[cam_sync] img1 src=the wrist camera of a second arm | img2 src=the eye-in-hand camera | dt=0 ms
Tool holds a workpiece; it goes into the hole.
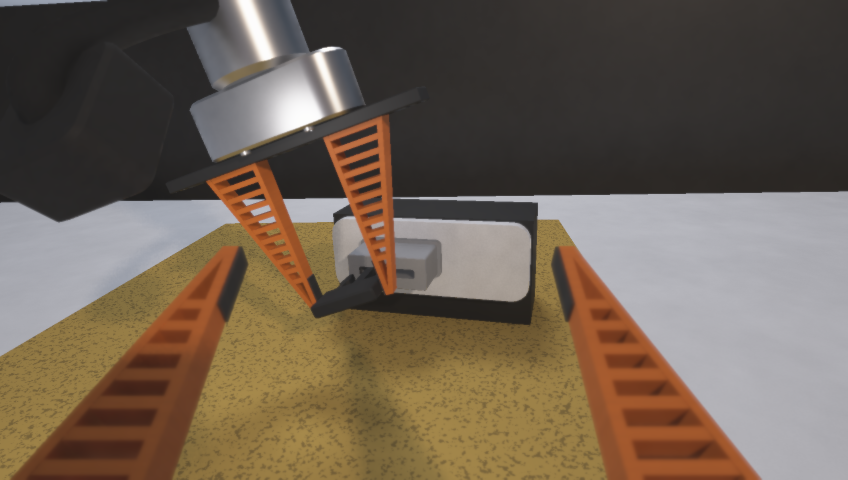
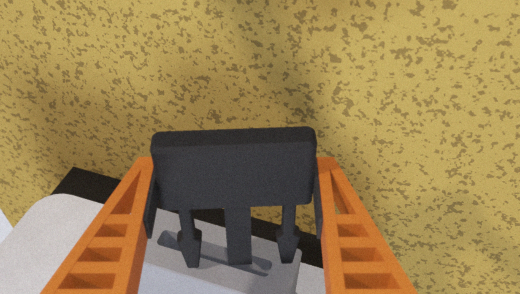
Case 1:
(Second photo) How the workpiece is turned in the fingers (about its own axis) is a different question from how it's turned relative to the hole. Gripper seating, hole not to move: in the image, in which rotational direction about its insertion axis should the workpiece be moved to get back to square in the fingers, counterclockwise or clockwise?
Clockwise
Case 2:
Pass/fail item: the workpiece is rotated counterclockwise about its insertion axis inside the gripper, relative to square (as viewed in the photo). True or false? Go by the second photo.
True
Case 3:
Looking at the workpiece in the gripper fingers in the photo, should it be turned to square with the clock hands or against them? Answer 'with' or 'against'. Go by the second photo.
with
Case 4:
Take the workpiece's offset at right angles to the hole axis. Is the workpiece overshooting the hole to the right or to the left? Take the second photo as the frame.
right
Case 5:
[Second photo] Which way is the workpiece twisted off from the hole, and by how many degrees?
Counterclockwise, 21°
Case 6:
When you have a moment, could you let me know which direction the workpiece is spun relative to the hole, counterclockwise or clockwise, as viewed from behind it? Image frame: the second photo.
Counterclockwise
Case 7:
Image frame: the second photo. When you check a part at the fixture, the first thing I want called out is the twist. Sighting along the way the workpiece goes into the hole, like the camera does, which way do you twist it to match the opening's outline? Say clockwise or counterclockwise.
clockwise
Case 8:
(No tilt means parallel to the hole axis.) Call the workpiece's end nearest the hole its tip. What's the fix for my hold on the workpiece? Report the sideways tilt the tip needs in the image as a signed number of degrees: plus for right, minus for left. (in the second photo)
-3°
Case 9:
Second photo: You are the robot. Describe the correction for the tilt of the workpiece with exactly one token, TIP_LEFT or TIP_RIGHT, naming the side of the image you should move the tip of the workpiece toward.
TIP_LEFT
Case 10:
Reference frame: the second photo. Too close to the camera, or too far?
Too close.
